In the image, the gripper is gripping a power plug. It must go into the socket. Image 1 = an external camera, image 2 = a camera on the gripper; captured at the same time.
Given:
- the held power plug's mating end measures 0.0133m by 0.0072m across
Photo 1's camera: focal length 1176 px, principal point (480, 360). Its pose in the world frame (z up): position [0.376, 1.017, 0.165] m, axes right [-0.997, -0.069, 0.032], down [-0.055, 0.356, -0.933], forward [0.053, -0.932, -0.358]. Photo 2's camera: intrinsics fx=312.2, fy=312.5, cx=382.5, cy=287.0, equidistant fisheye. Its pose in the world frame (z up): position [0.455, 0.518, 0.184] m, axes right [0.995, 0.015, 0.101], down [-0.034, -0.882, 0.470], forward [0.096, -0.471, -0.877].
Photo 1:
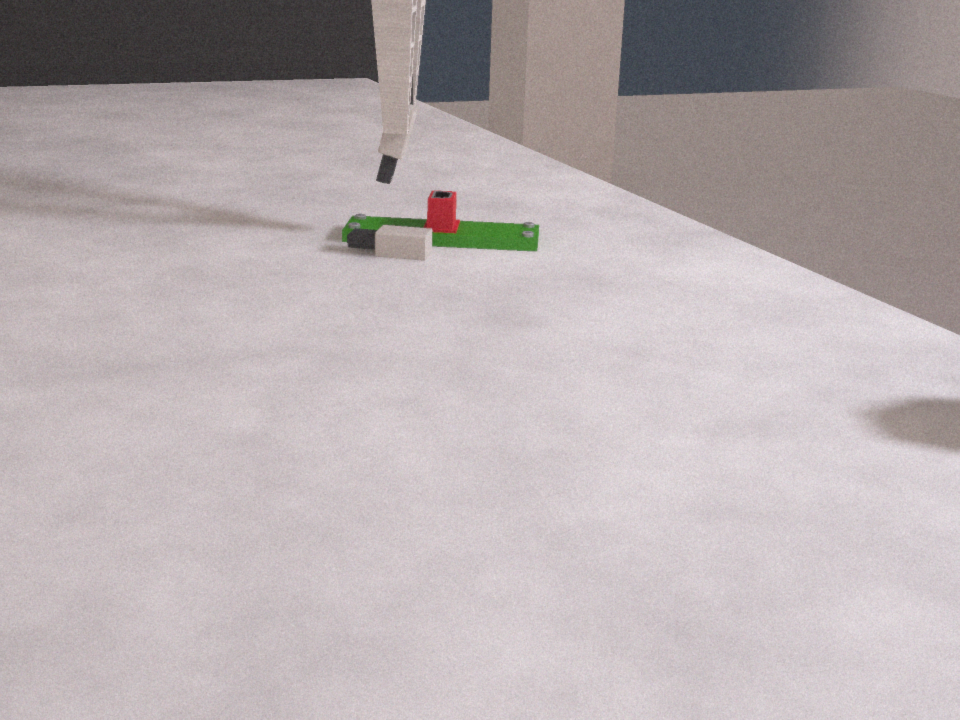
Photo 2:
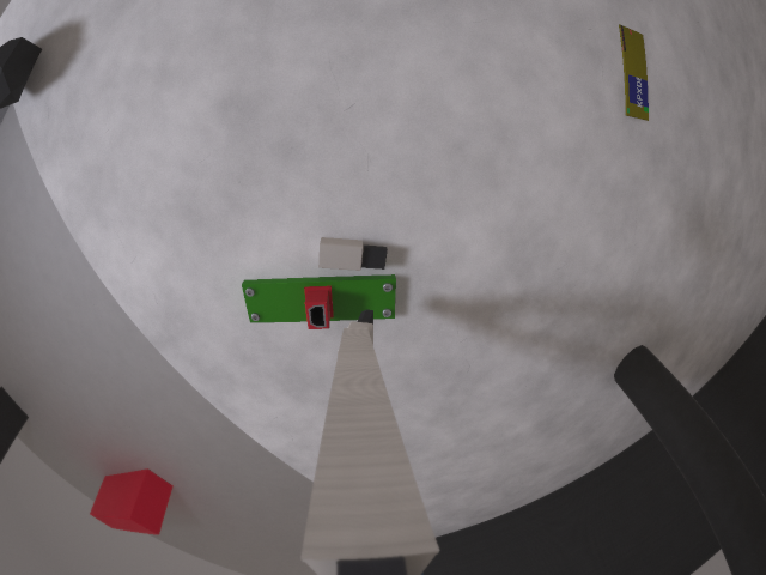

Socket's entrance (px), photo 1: (442, 194)
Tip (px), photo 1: (384, 180)
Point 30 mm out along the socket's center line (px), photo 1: (443, 137)
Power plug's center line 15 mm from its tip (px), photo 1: (391, 152)
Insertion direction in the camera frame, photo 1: [-0.03, 0.93, 0.36]
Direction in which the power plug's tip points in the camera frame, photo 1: [-0.29, 0.89, 0.36]
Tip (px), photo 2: (367, 319)
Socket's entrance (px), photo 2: (317, 316)
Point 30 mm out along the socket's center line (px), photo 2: (313, 347)
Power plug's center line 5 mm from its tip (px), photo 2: (365, 323)
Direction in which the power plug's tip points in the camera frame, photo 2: [0.16, -0.46, 0.87]
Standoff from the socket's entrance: 6.5 mm
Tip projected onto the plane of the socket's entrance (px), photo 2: (366, 313)
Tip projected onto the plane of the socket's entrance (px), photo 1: (384, 192)
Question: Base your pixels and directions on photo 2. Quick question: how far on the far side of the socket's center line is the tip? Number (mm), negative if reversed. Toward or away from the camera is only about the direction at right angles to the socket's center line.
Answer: -3.4
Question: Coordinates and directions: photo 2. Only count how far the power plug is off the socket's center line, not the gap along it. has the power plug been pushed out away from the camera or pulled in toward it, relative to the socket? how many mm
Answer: pulled in toward the camera, 3.4 mm
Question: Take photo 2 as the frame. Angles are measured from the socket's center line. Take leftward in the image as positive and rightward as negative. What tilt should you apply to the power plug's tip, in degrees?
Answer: 15°
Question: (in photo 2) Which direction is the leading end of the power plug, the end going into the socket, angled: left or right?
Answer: right
